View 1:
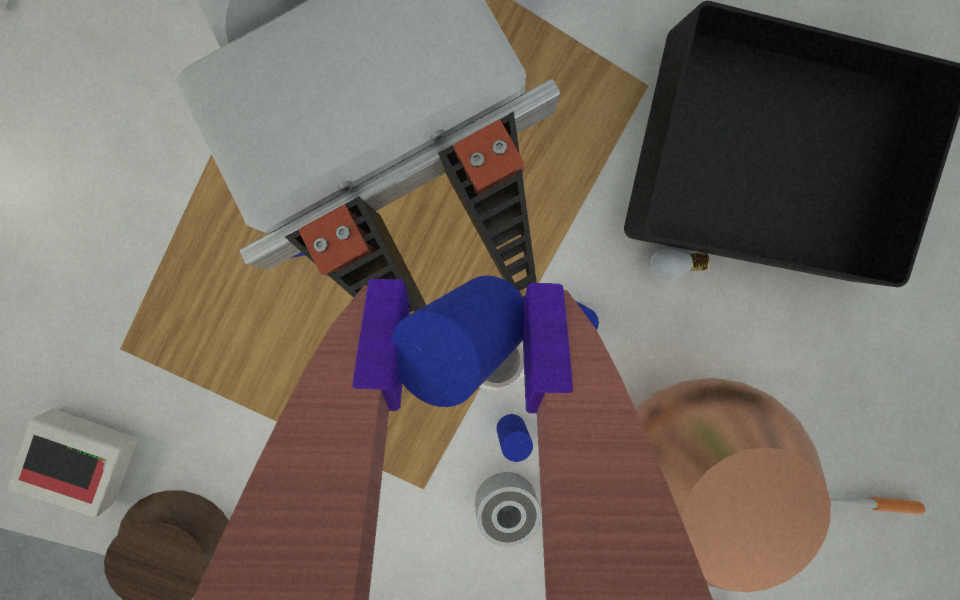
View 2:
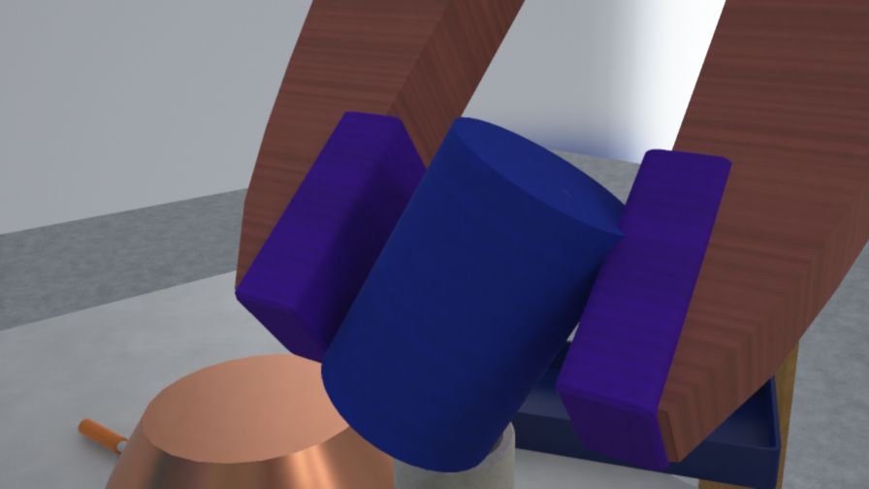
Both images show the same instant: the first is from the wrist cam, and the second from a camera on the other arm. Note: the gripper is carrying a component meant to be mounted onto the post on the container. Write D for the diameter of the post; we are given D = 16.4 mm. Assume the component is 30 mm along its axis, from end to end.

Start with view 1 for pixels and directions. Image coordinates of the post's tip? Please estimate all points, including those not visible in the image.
(497, 360)

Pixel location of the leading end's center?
(491, 314)

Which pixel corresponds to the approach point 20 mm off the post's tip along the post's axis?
(501, 374)

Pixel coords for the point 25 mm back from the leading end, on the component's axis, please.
(444, 351)

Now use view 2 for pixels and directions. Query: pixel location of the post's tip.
(453, 431)

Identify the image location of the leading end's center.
(406, 402)

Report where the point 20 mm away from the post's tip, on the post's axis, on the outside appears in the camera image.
(449, 297)

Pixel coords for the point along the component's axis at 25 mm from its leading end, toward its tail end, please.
(521, 215)

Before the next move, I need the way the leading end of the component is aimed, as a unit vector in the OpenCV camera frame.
[-0.47, 0.81, 0.36]

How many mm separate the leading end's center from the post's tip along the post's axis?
14 mm

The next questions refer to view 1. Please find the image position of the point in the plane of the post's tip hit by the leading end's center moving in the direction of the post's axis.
(489, 310)

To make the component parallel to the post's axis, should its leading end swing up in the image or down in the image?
Down

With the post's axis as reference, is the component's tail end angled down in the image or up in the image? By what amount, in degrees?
Down, 13.7°

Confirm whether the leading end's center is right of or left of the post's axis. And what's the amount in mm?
Left, 2 mm

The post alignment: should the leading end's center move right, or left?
Right

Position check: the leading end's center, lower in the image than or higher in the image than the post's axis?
Higher

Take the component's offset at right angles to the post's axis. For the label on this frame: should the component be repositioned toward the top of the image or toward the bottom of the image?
Bottom

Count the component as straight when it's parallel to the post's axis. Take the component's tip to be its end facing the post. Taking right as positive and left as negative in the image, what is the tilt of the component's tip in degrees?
25.7°

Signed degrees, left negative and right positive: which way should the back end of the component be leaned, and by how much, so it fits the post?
+25.7°

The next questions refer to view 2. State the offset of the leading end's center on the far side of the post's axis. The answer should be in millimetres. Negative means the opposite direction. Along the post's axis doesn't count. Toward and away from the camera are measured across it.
-14

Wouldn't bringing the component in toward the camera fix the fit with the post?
No

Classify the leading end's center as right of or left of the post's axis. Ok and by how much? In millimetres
Left, 5 mm

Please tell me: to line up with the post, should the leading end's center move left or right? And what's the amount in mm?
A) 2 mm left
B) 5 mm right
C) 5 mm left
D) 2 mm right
B
